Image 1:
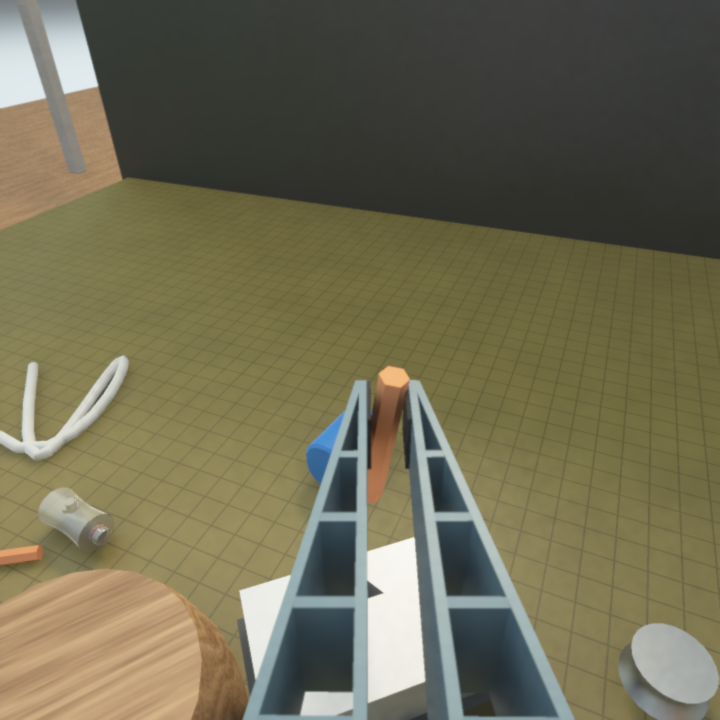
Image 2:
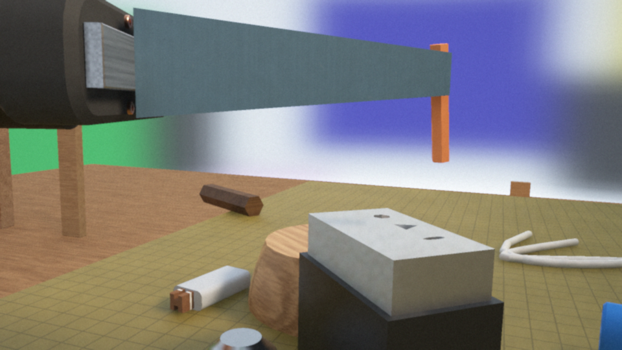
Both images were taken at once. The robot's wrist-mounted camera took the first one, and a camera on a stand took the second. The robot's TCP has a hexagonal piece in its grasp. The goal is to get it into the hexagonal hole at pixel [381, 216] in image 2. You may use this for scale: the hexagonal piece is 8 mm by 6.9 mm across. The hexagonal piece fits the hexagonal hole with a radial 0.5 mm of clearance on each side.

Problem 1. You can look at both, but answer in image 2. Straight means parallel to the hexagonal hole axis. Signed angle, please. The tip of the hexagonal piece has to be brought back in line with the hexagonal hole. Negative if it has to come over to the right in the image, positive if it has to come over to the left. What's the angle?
4°
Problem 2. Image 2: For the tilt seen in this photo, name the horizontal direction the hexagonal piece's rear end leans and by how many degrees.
Left, 4°
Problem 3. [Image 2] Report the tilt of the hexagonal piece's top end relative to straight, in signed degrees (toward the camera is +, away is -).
+9°
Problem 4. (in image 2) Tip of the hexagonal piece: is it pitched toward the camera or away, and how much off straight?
Away, 9°
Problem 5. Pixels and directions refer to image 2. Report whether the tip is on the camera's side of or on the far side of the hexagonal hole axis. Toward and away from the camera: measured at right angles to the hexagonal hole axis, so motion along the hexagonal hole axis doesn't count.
Camera's side
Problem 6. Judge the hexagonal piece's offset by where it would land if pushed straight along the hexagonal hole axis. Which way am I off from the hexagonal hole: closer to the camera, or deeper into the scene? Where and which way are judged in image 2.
Closer to the camera.
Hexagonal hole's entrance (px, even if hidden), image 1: [300, 610]
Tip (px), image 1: [369, 493]
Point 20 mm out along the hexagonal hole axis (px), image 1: [295, 572]
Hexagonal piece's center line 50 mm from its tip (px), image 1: [394, 377]
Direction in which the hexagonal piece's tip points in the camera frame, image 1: [-0.11, 0.75, 0.66]
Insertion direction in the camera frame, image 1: [0.02, 0.82, 0.57]
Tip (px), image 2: [440, 160]
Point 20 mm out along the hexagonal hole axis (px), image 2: [383, 176]
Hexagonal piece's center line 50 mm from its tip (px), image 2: [438, 45]
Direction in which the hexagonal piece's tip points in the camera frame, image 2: [0.08, 0.96, 0.27]
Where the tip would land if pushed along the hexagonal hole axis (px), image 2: [436, 227]
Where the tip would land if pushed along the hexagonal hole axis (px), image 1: [370, 552]
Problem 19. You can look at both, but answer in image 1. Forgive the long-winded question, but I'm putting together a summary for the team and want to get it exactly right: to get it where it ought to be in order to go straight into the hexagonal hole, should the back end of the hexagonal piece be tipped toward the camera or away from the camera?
Away
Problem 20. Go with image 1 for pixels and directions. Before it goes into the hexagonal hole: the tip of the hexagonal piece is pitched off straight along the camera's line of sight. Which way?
Away from the lens
